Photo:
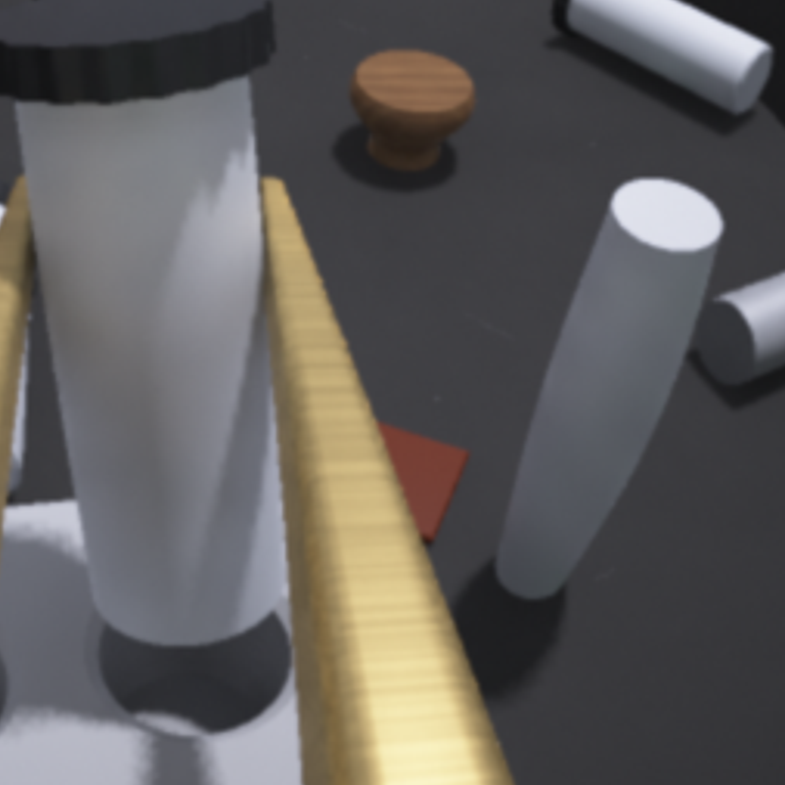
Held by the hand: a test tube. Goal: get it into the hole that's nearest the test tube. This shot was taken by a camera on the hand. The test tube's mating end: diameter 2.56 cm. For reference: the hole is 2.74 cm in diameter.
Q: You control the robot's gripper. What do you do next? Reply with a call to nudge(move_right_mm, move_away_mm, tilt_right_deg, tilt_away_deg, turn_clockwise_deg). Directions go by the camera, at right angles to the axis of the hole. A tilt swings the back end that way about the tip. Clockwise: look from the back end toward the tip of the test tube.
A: nudge(1.6, -2.3, 8, -16, 0)
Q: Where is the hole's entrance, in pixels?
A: [195, 646]
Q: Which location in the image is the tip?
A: [189, 586]
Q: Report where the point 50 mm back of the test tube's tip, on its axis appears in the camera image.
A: [150, 257]
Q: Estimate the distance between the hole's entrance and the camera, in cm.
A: 16.6 cm
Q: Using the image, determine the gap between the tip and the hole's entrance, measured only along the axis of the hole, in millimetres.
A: 12.5 mm
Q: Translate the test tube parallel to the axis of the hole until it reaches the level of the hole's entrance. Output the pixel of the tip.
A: [186, 632]
